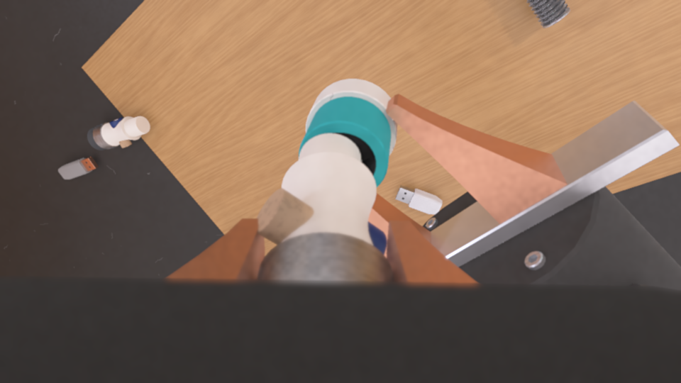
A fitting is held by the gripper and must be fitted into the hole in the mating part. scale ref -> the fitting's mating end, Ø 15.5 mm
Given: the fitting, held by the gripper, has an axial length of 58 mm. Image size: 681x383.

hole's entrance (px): (342, 162)
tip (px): (330, 159)
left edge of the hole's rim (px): (310, 152)
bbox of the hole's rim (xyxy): [309, 132, 376, 190]
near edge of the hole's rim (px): (351, 134)
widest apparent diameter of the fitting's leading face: 58 px
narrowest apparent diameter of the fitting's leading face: 49 px
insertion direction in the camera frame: [0.16, -0.60, 0.78]
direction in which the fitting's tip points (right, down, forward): [0.01, -0.61, 0.79]
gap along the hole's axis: 1.3 mm
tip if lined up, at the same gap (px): (341, 165)
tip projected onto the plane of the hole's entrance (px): (331, 156)
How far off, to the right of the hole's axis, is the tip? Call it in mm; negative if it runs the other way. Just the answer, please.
-3.2
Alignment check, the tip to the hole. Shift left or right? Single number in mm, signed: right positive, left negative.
+3.2
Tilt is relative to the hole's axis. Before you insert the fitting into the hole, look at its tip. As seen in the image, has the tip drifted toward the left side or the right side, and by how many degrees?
The left side, 9 degrees
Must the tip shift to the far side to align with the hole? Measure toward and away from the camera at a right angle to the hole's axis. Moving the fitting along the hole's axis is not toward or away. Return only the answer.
yes
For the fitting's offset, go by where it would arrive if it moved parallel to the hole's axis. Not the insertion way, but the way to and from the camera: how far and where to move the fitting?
0.8 mm farther from the camera
